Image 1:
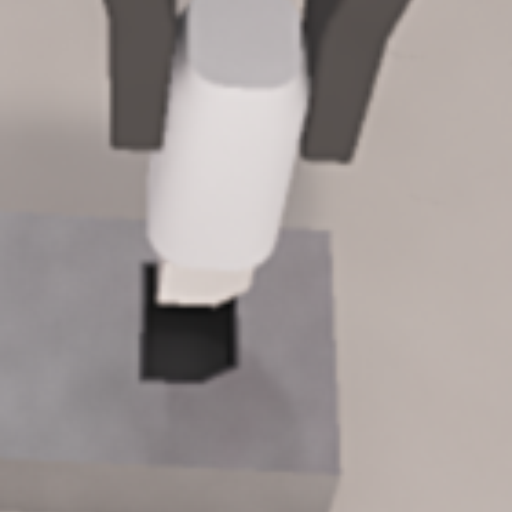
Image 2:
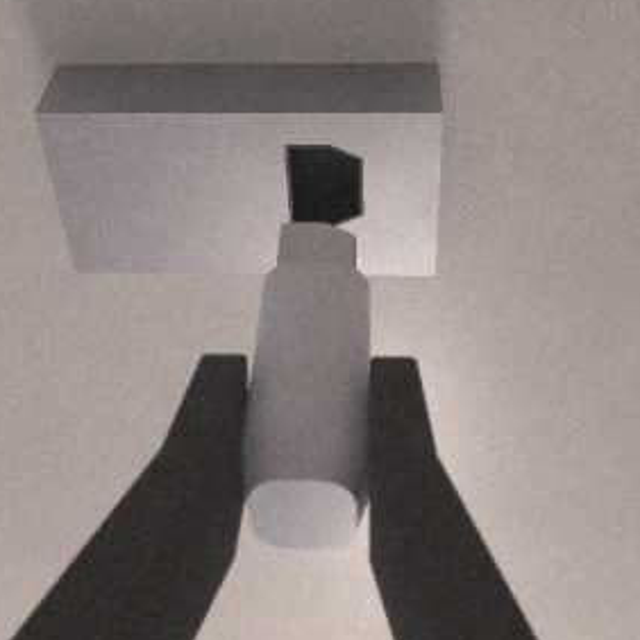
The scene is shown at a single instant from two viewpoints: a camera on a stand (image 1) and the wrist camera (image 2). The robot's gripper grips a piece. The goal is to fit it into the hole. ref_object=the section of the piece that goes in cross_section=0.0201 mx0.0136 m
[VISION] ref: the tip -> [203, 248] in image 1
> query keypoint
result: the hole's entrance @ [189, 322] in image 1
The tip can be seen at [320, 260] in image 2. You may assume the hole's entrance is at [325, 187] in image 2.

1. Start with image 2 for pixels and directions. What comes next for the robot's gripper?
It's lined up and straight, so slide it straight in.
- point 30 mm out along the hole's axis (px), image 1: [209, 216]
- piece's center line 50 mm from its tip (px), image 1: [242, 47]
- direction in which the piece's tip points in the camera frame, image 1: [-0.11, 0.66, 0.74]
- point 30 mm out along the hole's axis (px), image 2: [318, 294]
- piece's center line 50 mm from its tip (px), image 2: [304, 501]
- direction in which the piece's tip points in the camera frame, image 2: [0.05, -0.59, 0.81]
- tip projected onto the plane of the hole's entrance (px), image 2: [325, 187]
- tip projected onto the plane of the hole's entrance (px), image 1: [189, 322]
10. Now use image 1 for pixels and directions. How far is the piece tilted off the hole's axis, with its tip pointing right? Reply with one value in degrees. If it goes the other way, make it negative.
0
